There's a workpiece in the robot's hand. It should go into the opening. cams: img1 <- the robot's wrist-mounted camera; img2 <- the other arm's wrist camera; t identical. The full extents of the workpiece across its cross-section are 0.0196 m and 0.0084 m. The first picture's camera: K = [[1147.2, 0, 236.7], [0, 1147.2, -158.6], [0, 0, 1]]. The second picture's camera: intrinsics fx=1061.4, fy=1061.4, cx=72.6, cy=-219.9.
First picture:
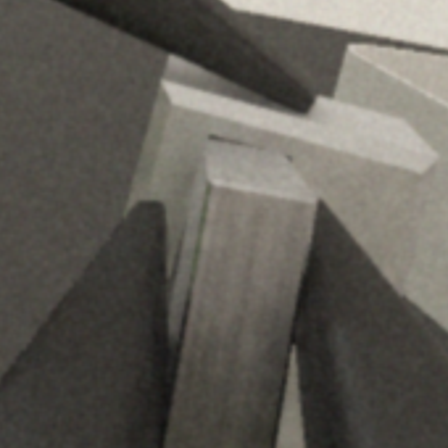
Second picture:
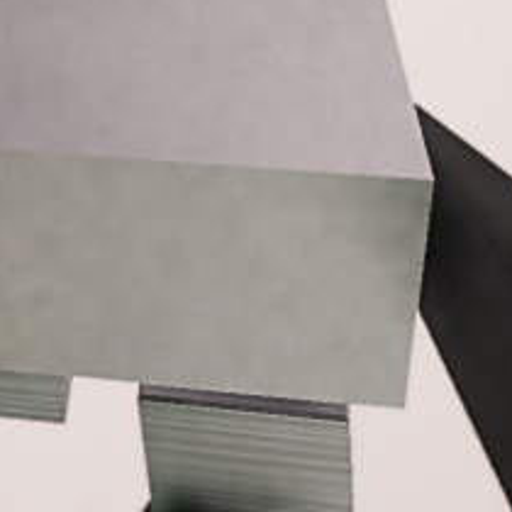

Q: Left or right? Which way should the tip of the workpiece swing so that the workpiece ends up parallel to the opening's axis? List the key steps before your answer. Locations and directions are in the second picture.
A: Tip at [243, 369]
10 mm back along its center line: [249, 444]
If it were straight, that would be at [239, 443]
The difference has a component of 10.2 px right
At about 10.31 px/mm, that's 10.2 / 10.31 = 1.0 mm
Its tail end leans asin(1.0 / 10) = 6° that way, so its tip points left
Answer: Right

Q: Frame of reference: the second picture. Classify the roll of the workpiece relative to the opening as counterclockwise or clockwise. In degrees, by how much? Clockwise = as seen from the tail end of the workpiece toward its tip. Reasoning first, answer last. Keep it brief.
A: Across its tip, its midline runs from [142, 359] to [348, 379]
Matched to the opening, that would run from [141, 366] to [348, 371]
So it's rolled about 5° counterclockwise
Answer: 5 degrees counterclockwise

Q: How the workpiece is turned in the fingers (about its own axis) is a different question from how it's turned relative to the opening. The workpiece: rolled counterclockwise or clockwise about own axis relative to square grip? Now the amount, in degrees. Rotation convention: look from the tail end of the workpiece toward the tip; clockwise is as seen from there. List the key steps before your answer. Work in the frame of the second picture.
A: Across its tip, its midline runs from [142, 359] to [348, 379]
Square in the fingers, that would run from [147, 343] to [347, 397]
So it's rolled about 11° clockwise
Answer: 11 degrees clockwise

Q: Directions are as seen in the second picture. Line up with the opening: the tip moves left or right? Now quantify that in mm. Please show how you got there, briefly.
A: Tip at [243, 369], opening at [228, 299]
Gap along the axis ≈ 7.9 mm
Pushed straight in, it lands at [246, 306]
Its miss has a component of 18.0 px right
Scale that way ≈ 10.88 px/mm
Offset = 18.0 / 10.88 = 1.7 mm
Answer: 1.7 mm left

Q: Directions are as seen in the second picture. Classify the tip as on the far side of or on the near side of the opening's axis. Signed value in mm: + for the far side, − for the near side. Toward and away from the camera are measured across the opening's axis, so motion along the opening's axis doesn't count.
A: -0.5

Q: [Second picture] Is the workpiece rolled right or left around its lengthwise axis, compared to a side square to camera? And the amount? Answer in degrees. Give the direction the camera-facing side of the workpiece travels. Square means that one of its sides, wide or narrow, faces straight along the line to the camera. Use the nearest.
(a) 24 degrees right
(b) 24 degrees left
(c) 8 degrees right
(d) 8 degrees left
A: d
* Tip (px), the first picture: [224, 243]
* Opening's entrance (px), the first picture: [225, 238]
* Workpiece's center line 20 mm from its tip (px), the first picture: [232, 286]
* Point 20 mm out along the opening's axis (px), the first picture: [227, 300]
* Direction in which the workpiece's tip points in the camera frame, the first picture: [-0.04, 0.16, 0.99]
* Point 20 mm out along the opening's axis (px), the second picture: [222, 450]
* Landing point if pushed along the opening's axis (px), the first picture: [224, 222]

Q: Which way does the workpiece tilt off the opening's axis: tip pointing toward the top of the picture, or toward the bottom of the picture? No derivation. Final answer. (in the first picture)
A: Down

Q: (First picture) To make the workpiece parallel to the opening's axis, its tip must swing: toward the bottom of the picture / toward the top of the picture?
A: Up
